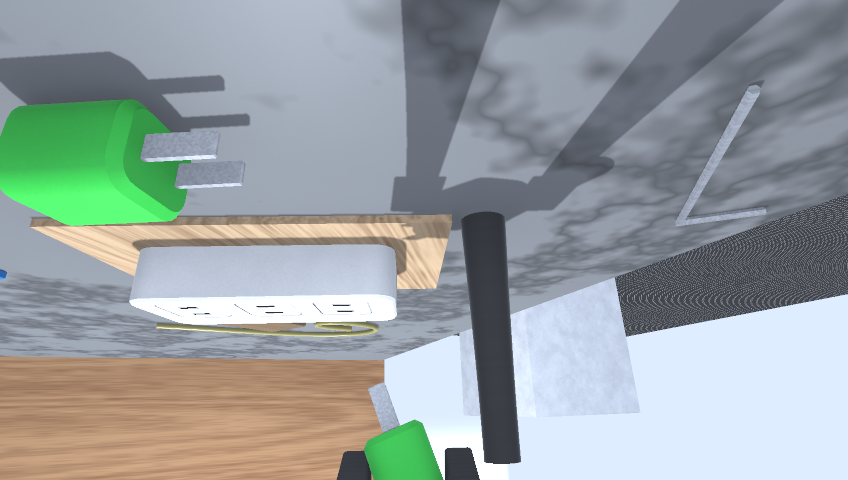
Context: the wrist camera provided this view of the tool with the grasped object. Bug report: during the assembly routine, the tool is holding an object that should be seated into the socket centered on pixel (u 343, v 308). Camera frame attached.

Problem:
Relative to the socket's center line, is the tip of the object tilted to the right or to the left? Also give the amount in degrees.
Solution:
20 deg left
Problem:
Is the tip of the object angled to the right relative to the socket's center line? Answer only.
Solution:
no
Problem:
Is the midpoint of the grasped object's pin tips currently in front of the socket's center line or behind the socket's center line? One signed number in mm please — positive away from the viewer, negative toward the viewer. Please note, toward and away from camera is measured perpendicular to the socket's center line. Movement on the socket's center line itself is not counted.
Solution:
-10.8
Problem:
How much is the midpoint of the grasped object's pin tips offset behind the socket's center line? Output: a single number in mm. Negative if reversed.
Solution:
-10.8
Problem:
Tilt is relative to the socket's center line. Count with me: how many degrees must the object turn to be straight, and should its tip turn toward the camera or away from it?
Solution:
4 degrees, toward the camera.
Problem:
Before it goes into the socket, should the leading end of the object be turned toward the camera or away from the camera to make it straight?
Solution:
toward
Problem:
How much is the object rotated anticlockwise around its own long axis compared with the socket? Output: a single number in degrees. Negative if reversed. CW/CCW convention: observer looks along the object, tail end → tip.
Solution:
0
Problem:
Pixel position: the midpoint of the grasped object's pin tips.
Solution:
(376, 386)
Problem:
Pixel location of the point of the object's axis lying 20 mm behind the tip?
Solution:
(394, 437)
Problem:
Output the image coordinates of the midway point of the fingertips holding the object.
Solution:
(408, 473)
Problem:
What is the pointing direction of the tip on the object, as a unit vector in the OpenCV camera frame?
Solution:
[-0.38, -0.86, 0.34]
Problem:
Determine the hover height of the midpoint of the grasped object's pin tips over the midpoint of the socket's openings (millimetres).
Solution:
33.3
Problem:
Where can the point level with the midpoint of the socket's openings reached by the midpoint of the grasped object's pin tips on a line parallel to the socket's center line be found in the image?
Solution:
(377, 302)
